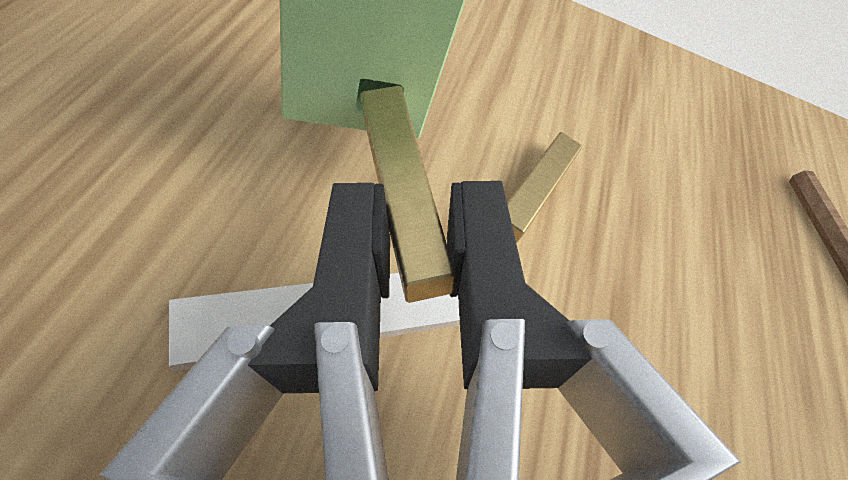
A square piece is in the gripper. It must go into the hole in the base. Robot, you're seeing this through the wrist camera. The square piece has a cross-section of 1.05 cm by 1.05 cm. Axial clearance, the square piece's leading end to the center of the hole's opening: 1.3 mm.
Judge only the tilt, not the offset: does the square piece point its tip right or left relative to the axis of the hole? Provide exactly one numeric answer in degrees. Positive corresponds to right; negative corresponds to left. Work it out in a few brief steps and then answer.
Tip at (382, 102)
50 mm back along its center line: (426, 277)
If it were straight, that would be at (377, 277)
The difference has a component of 49.3 px right
At about 4.88 px/mm, that's 49.3 / 4.88 = 10.1 mm
Its tail end leans asin(10.1 / 50) = 12° that way, so its tip points left
So: -12

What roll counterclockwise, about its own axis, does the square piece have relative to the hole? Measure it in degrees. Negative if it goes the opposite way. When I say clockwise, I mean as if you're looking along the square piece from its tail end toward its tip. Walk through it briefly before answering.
Across its tip, its midline runs from (363, 105) to (400, 99)
Matched to the hole, that would run from (363, 102) to (399, 102)
So it's rolled about 14° counterclockwise
So: +14

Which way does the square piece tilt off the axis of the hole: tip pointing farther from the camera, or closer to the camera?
Closer

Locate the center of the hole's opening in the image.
(378, 99)

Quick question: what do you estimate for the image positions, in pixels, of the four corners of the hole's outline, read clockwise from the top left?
(359, 79), (402, 86), (394, 117), (354, 111)

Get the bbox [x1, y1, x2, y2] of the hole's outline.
[354, 79, 402, 117]

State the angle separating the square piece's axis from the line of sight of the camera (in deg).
46

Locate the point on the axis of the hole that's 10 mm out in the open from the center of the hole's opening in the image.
(377, 128)

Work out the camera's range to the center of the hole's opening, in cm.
12.9 cm

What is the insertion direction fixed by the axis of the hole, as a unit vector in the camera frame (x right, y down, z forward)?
[-0.03, -0.86, 0.52]

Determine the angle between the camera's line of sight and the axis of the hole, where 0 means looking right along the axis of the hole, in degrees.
43

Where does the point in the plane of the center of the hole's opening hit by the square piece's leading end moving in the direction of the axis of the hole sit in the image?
(382, 99)
